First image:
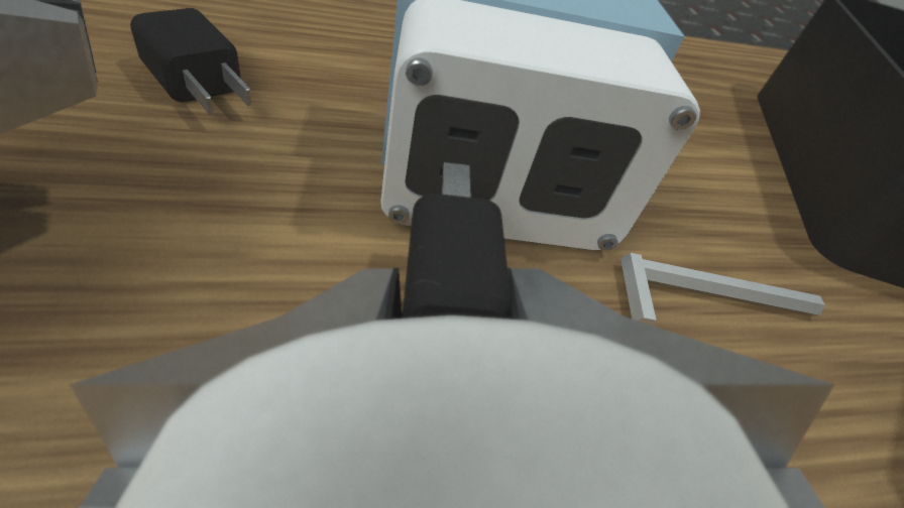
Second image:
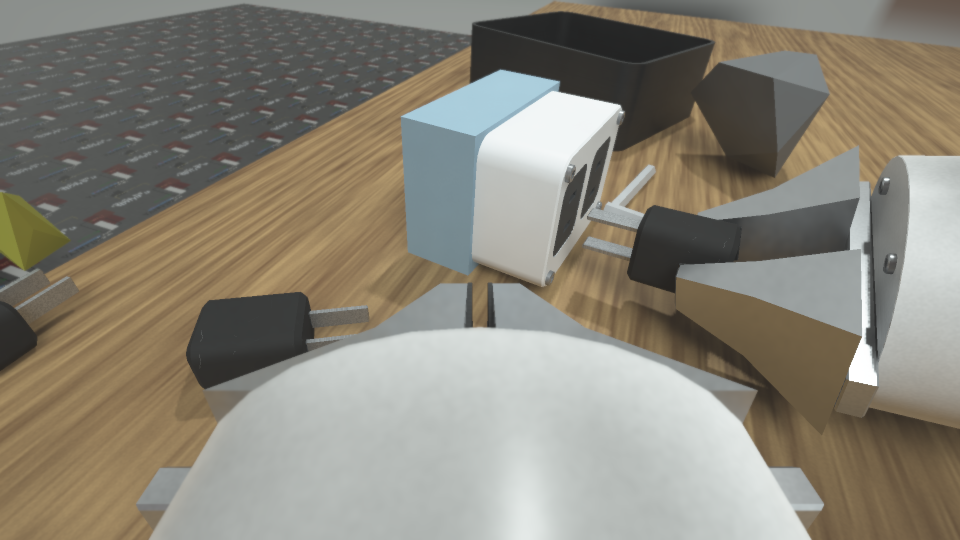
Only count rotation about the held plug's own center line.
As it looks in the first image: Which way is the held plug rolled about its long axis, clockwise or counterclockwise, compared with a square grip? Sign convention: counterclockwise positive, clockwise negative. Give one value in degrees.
-8
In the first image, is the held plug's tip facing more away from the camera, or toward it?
away
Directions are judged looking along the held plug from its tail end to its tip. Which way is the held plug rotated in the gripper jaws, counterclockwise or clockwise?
clockwise
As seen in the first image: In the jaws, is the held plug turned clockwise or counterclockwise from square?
clockwise
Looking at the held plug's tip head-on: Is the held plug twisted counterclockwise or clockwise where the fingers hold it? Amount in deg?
counterclockwise, 8°
